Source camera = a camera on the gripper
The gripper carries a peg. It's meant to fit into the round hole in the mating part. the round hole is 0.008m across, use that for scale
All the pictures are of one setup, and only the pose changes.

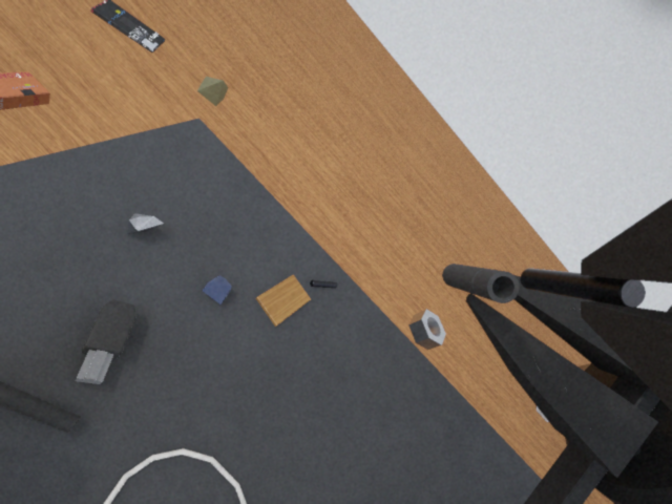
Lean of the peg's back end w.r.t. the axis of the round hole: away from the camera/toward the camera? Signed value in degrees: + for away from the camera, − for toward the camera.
5

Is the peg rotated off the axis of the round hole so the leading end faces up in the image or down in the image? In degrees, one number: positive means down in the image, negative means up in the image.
1

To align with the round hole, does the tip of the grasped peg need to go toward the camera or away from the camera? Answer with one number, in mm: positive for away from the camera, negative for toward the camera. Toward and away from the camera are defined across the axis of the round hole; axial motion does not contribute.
-0.5

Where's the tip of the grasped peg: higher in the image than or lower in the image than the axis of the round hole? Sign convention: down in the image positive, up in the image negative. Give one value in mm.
-4.6
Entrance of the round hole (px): [503, 287]
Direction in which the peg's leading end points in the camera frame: [-0.12, -0.02, 0.99]

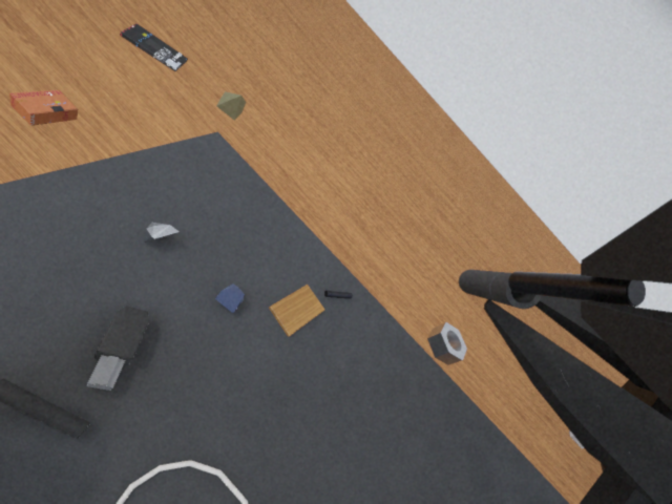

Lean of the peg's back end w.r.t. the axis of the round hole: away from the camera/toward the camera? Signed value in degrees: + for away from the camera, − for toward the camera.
20

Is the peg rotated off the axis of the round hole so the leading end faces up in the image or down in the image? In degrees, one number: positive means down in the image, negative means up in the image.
3

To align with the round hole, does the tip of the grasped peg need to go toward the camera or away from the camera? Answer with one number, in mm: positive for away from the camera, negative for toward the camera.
5.1

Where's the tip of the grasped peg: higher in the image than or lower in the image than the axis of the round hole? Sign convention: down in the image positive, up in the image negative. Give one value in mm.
-2.6
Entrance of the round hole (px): [523, 291]
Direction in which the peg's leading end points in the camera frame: [-0.32, 0.02, 0.95]

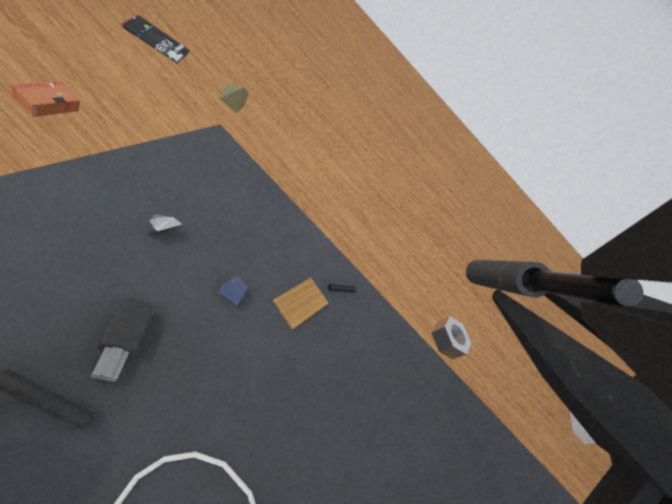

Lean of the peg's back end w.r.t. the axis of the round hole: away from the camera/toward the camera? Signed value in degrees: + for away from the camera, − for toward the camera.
0

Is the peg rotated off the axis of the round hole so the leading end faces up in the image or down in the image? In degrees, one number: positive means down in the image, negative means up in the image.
0

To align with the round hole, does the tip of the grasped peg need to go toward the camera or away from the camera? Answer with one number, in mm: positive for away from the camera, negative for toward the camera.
-1.6

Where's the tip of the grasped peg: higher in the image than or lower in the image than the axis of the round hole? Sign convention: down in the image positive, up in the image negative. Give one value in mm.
0.0
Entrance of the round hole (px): [534, 279]
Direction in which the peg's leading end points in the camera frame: [0.04, 0.01, 1.00]

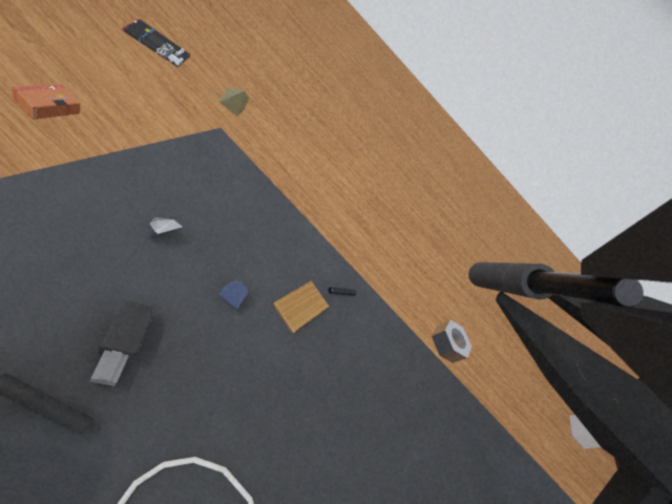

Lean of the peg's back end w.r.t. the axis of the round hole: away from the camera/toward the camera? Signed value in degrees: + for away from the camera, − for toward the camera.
0

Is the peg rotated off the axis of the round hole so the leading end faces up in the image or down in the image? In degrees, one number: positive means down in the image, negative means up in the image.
0

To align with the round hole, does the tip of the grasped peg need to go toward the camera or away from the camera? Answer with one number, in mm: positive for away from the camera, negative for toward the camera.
0.0

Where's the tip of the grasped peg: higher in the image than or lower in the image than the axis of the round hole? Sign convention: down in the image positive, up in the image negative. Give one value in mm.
0.0
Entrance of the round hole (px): [539, 281]
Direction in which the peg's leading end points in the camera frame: [0.03, 0.02, 1.00]

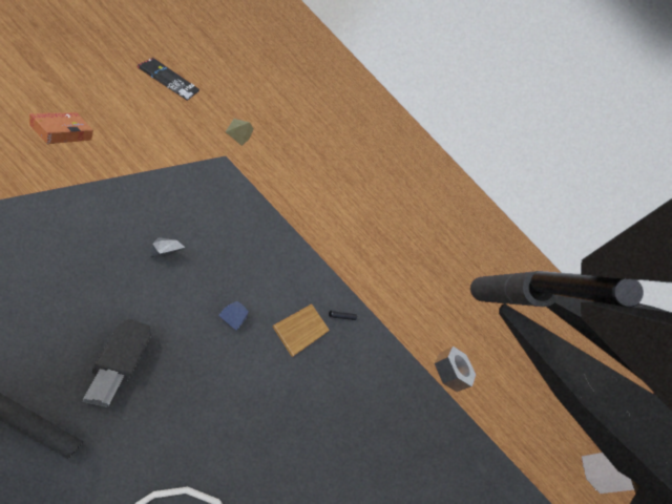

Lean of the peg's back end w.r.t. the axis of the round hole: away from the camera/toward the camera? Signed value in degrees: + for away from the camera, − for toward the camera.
0

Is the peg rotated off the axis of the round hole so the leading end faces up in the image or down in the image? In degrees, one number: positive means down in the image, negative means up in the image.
-6

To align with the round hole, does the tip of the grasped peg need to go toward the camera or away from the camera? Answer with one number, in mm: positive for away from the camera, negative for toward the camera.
0.8

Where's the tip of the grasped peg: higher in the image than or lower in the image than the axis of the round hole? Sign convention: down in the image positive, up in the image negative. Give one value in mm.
-2.2
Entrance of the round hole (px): [541, 288]
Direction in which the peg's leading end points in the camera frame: [0.03, 0.02, 1.00]

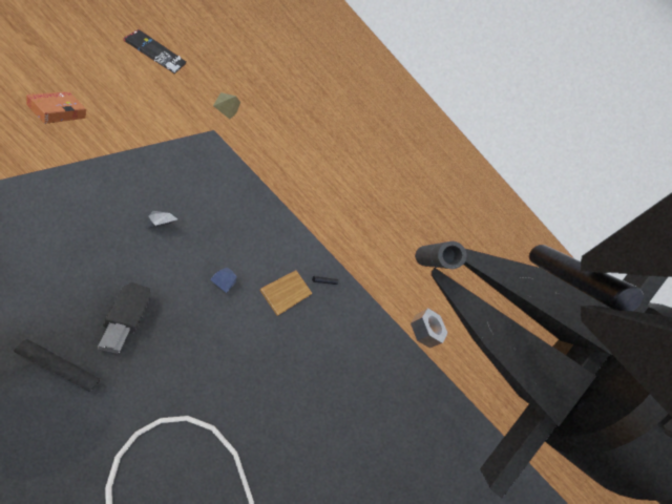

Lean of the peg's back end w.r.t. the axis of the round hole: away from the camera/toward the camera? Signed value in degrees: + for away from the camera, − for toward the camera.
3

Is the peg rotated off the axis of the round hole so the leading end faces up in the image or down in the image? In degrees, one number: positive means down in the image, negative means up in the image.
-20

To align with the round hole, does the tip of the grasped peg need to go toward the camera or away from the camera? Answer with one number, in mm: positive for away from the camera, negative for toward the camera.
-16.9

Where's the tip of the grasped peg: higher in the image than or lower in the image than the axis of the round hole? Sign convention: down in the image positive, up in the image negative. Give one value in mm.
0.5
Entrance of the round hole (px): [452, 255]
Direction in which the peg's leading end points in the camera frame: [-0.02, -0.32, 0.95]

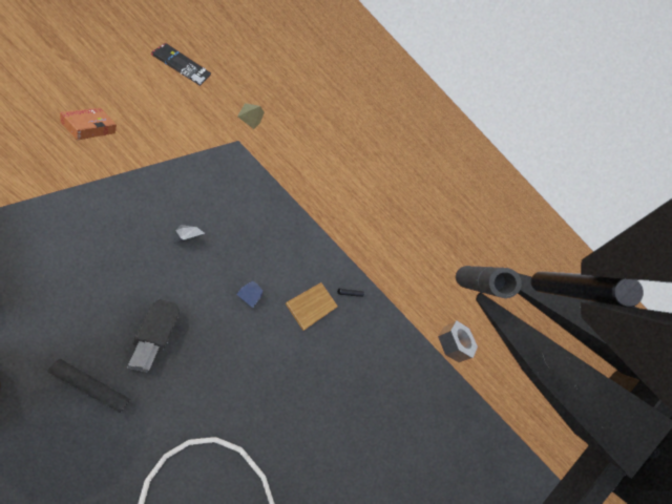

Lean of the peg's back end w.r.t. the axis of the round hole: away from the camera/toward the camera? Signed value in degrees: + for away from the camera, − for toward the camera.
3

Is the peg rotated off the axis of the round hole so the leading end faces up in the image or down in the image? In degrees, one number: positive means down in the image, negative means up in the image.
0

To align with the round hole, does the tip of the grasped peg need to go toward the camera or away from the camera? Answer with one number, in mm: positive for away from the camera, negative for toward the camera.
-2.9

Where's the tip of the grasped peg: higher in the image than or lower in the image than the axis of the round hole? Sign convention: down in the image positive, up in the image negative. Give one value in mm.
-2.1
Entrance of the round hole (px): [505, 283]
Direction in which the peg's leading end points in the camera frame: [0.03, 0.02, 1.00]

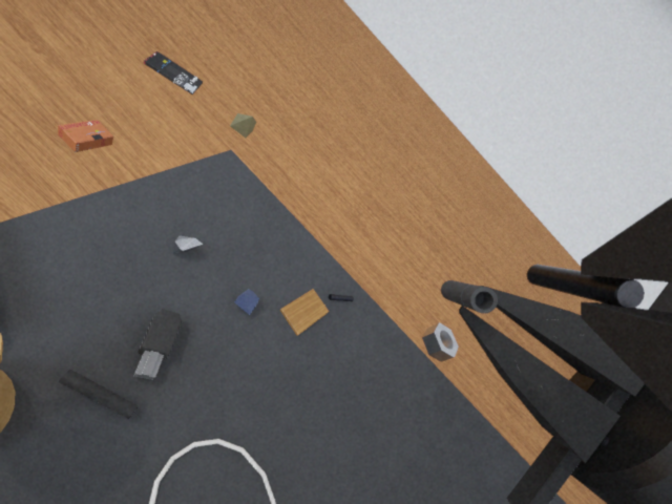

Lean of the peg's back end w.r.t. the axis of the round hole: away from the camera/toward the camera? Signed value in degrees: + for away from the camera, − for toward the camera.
4

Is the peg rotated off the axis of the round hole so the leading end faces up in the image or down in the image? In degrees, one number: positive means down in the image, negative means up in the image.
-4

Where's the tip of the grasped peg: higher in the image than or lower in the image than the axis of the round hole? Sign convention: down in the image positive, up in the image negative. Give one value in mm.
-12.8
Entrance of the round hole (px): [484, 300]
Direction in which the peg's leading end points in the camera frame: [-0.03, -0.07, 1.00]
